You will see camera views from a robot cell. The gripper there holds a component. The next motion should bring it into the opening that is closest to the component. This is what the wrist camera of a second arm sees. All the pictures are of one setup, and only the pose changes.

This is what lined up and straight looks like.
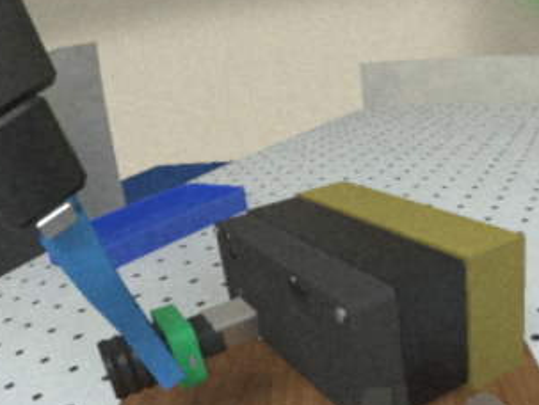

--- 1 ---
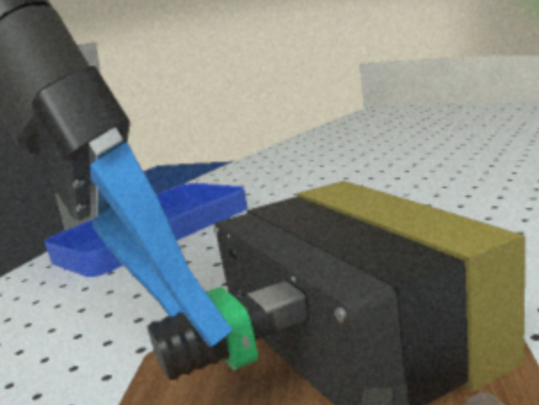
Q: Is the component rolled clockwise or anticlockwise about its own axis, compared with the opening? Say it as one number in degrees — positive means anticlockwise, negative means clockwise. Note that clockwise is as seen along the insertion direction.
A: -1
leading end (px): (297, 300)
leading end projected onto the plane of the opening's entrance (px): (297, 300)

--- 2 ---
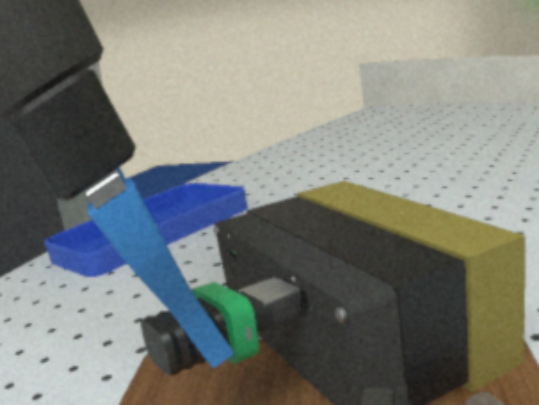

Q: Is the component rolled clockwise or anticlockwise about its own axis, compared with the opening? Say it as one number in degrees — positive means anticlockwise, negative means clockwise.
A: 0
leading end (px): (288, 296)
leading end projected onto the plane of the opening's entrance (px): (293, 294)

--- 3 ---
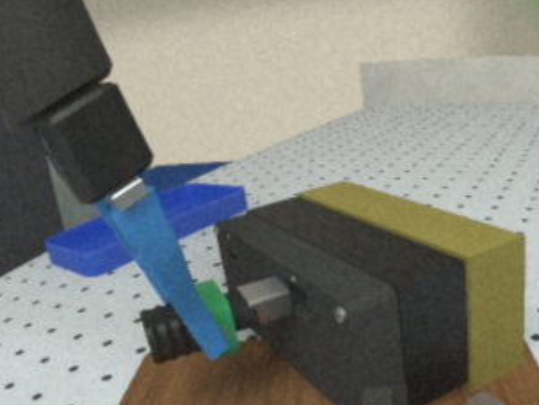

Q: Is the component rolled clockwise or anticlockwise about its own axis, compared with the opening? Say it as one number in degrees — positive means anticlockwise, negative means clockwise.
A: 0
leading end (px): (284, 296)
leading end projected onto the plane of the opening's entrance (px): (286, 295)

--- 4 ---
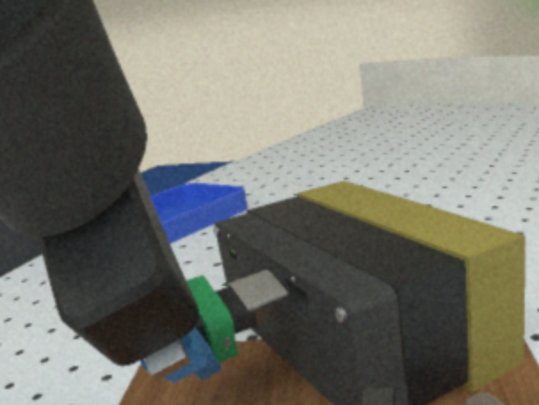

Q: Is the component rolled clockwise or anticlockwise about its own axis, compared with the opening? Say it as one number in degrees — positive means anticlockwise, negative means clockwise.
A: -15
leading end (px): (278, 292)
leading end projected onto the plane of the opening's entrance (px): (290, 288)

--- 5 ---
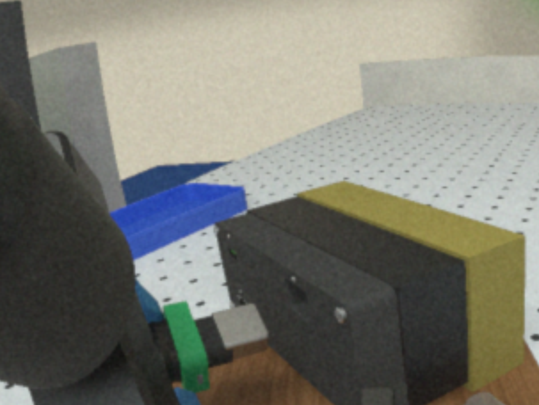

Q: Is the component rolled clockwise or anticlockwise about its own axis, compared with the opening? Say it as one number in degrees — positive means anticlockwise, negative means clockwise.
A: -24
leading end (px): (260, 328)
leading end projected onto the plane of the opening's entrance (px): (300, 313)

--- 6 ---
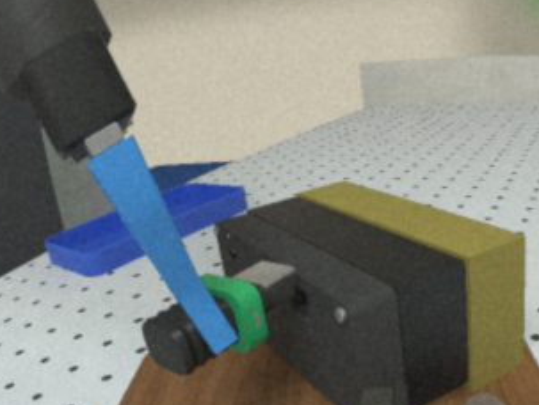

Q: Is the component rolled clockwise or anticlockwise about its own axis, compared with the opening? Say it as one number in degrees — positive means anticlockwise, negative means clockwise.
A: 0
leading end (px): (280, 277)
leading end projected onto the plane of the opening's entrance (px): (290, 274)

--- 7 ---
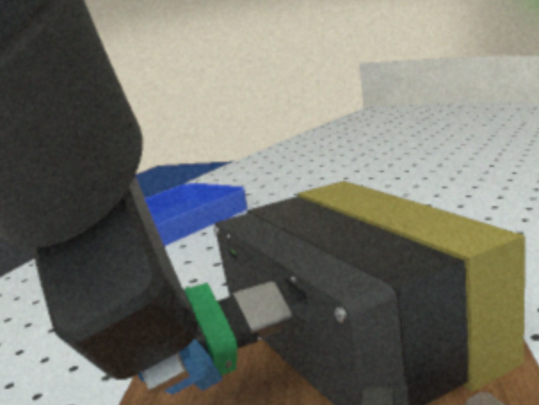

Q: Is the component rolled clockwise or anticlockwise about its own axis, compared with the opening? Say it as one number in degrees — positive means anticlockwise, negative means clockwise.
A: -33
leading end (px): (281, 306)
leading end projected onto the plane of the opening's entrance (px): (297, 300)
